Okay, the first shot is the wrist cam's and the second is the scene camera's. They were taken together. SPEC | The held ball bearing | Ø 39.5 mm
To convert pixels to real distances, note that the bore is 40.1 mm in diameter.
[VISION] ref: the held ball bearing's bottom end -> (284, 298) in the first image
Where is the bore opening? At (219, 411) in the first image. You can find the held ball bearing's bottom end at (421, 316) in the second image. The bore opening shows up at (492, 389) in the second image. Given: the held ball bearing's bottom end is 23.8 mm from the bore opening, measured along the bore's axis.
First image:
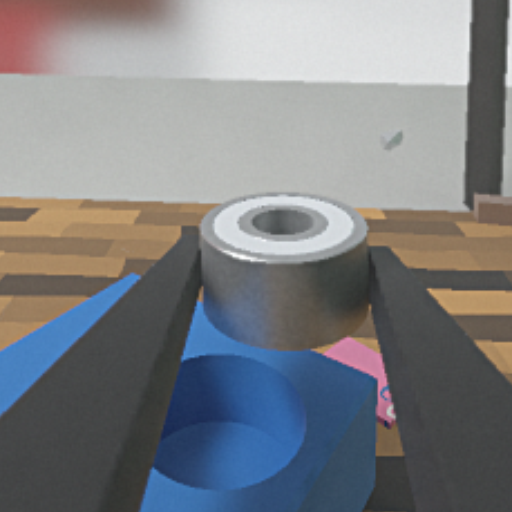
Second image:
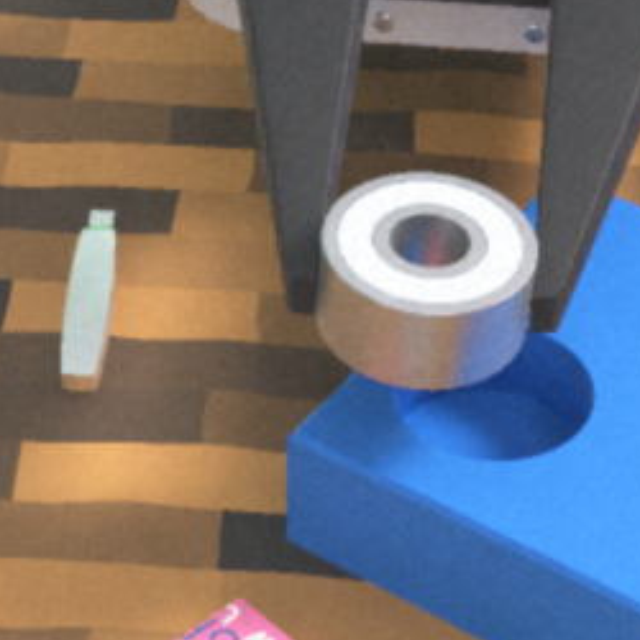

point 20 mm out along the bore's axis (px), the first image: (220, 327)
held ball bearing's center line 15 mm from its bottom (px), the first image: (283, 236)
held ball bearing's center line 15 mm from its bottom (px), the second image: (428, 255)
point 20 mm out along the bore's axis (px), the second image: (499, 312)
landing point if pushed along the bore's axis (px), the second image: (416, 409)
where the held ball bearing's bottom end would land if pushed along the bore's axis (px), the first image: (282, 393)

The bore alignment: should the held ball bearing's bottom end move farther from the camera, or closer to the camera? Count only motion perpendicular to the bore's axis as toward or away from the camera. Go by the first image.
closer

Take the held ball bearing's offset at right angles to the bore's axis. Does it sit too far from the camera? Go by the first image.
Yes.

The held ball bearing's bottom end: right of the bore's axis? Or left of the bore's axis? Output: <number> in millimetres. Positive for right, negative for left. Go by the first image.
15

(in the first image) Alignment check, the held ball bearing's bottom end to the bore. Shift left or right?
left

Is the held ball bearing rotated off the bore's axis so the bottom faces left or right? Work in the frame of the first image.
right
